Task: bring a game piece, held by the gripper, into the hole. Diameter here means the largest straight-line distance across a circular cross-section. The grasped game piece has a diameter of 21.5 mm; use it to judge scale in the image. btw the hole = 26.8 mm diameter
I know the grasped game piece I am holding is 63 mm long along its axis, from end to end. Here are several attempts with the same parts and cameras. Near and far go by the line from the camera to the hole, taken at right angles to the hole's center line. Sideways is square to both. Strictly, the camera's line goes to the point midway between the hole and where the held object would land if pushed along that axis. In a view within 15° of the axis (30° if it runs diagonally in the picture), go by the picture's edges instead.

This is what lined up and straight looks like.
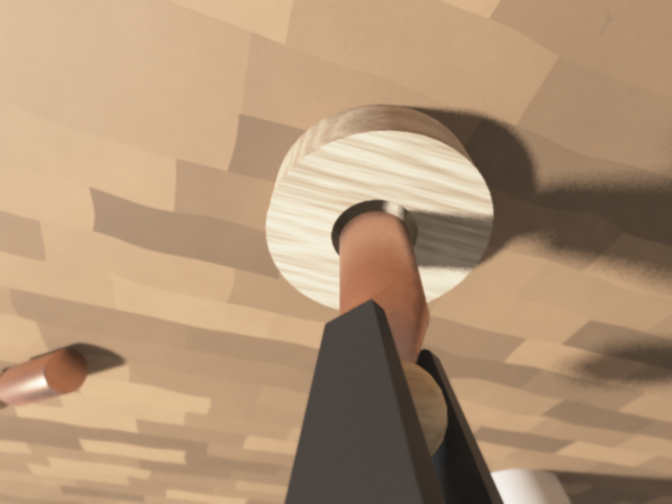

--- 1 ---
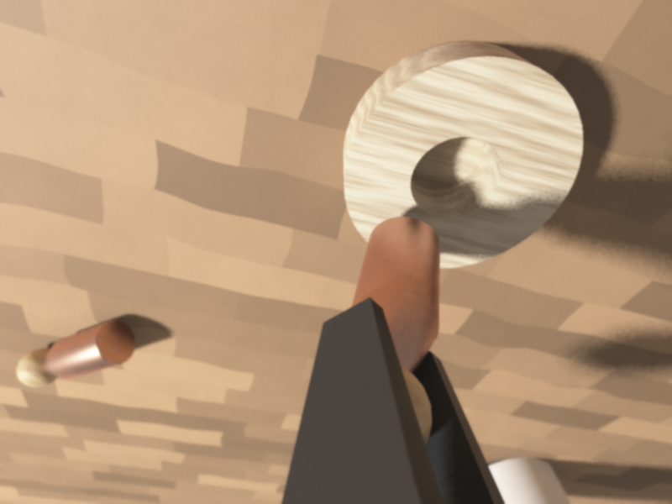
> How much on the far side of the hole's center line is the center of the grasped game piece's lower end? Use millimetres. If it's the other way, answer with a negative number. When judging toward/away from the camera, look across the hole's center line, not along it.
8.6
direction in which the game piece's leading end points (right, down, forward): [0.22, -0.62, 0.75]

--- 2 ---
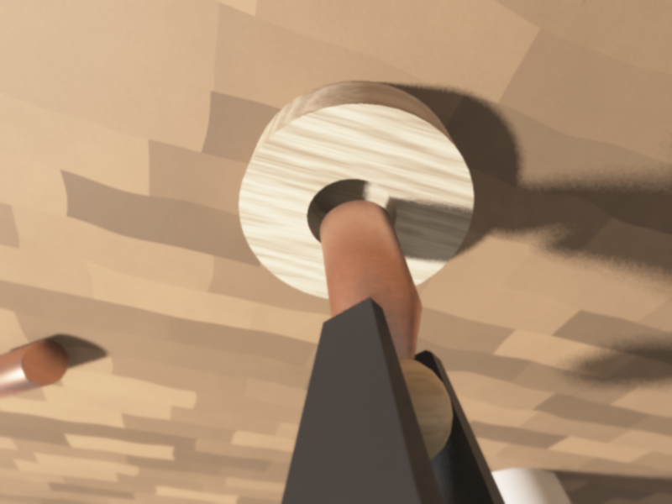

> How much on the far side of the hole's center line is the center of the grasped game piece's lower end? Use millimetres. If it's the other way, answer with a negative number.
2.0

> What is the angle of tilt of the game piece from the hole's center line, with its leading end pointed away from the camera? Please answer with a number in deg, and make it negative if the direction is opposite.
-5
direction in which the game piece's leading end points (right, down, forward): [-0.12, -0.69, 0.71]

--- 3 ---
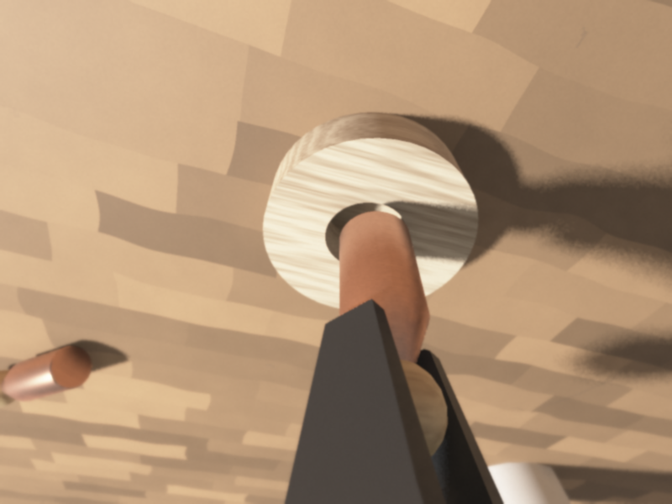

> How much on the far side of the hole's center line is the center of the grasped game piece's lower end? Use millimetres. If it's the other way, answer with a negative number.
-3.5

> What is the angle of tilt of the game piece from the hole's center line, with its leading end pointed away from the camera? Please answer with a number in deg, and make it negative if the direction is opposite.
0
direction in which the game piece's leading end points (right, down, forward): [0.01, -0.64, 0.77]

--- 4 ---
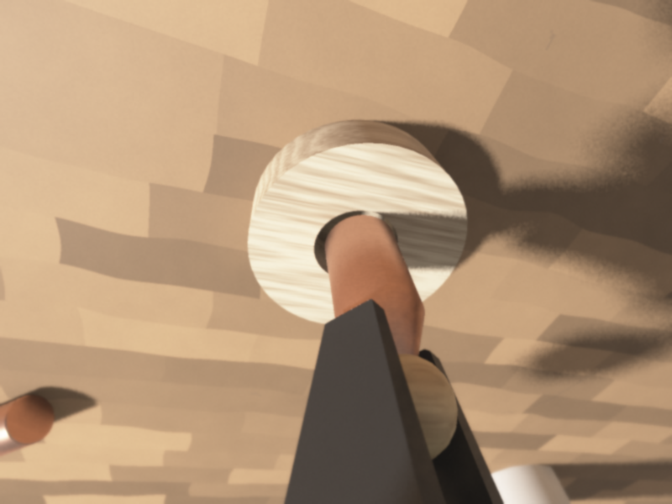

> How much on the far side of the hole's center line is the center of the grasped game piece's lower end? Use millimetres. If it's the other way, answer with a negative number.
-1.9

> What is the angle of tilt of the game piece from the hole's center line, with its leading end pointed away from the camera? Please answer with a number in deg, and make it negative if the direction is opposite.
0
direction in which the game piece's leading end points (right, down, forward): [-0.11, -0.59, 0.80]

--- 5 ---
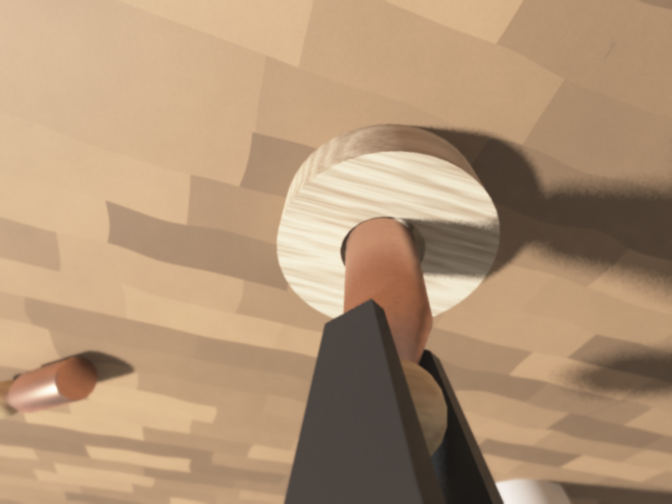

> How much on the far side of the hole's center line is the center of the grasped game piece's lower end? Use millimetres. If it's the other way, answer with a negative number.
-2.7

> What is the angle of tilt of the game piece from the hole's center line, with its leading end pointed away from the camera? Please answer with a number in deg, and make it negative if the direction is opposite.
2
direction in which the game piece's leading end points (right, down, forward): [0.05, -0.60, 0.80]

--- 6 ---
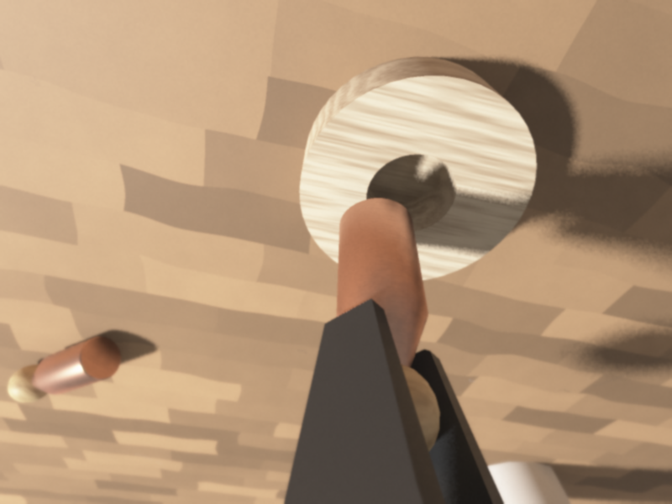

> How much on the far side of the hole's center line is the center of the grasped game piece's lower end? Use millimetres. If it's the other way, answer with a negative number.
3.0

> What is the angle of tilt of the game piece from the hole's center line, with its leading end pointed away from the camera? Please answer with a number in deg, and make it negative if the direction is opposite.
-7
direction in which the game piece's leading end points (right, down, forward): [0.03, -0.73, 0.68]
